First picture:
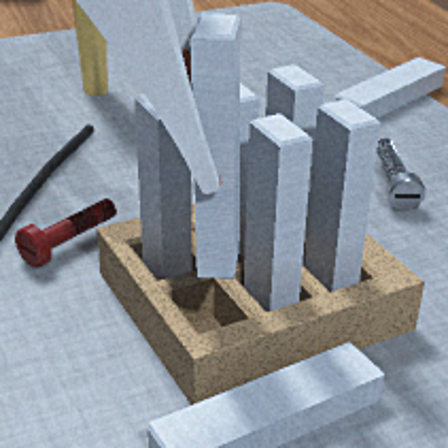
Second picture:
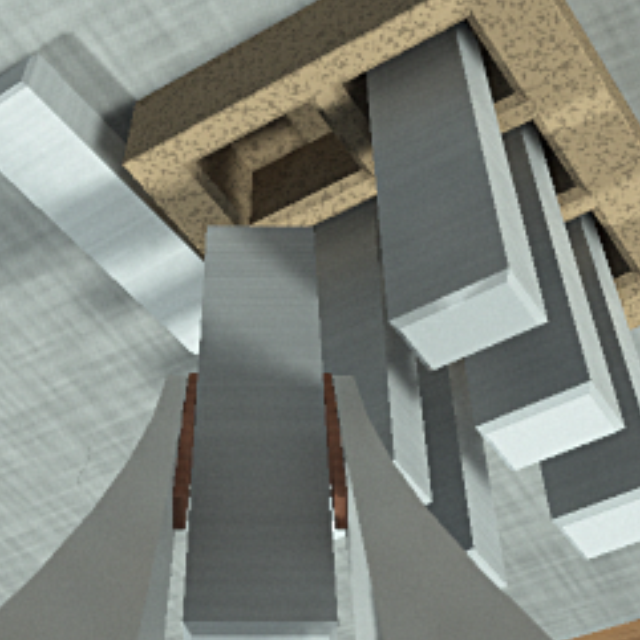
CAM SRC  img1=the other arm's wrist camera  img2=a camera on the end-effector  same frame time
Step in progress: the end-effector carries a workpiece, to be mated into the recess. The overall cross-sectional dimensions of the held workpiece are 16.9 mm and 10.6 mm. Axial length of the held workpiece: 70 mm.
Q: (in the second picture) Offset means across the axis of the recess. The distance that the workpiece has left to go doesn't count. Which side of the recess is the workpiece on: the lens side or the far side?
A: the far side
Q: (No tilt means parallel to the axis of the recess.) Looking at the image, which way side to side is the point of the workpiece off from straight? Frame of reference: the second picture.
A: Left
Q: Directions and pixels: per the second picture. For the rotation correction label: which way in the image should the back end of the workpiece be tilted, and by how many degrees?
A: Left, 2°
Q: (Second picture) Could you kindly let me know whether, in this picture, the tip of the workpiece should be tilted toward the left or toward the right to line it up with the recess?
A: The tip should be tilted toward the right.
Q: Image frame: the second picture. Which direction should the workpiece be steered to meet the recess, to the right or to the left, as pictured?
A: It should be steered to the right.
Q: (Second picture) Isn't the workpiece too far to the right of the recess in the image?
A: No
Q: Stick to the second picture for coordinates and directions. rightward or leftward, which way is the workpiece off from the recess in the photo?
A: leftward
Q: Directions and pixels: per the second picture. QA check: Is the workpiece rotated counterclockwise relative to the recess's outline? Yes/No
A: No
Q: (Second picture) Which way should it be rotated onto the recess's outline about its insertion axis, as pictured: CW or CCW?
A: CCW
